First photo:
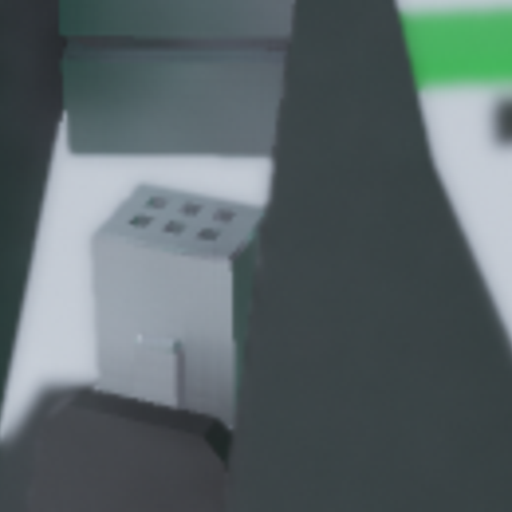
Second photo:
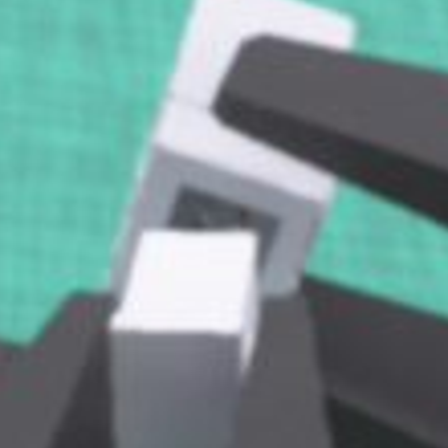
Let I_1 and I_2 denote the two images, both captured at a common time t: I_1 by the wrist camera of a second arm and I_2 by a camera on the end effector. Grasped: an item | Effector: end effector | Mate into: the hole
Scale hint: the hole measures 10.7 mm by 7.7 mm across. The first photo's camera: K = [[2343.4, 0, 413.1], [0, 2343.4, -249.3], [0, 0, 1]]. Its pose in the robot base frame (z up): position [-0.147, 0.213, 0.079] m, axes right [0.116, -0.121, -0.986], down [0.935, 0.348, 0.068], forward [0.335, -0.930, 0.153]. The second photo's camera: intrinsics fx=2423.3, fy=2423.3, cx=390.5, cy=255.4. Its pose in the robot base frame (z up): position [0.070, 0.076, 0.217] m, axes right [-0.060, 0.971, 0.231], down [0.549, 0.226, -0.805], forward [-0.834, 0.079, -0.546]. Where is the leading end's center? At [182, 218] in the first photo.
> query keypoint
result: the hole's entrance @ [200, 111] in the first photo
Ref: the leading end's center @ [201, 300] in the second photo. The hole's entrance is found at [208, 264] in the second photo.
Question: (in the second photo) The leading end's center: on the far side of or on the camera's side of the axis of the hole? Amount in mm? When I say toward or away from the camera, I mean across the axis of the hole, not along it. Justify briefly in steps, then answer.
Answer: The second photo: leading end at [201, 300], hole at [208, 264]
The first photo: leading end at [182, 218], hole at [200, 111]
Let g be the gap along the axis, d the offset away from the second photo's camera, and s the offset to the right in the second photo
s ≈ 0.0 mm
In the second photo it looks 2.5 mm out along the axis: 0.46 g + 0.89 d = 2.5
In the first photo it looks 7.1 mm out along the axis: 0.87 g + 0.11 d + 0.47 s = 7.1
Solving: g = 8.4 mm, d = -1.5 mm
Final answer: Camera's side, 1.5 mm

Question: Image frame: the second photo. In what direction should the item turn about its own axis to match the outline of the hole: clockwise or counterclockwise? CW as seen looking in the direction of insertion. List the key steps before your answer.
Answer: Across its leading end, its midline runs from [146, 299] to [256, 302]
Matched to the hole, that would run from [149, 283] to [253, 317]
So it's rolled about 19° counterclockwise
Final answer: Clockwise
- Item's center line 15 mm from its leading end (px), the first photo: [189, 403]
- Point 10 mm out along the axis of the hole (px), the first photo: [204, 240]
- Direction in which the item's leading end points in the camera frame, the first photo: [0.00, -0.94, -0.35]
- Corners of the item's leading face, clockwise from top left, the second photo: [144, 230], [255, 233], [256, 369], [149, 366]
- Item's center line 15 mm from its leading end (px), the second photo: [178, 411]
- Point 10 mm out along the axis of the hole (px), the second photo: [194, 330]
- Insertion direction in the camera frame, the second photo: [0.03, -0.44, 0.90]
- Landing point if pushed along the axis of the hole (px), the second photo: [213, 246]
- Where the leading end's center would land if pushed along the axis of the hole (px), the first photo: [179, 110]

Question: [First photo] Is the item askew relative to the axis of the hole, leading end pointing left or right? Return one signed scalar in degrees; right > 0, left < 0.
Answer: 0

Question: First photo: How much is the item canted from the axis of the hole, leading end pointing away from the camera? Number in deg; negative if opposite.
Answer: 0
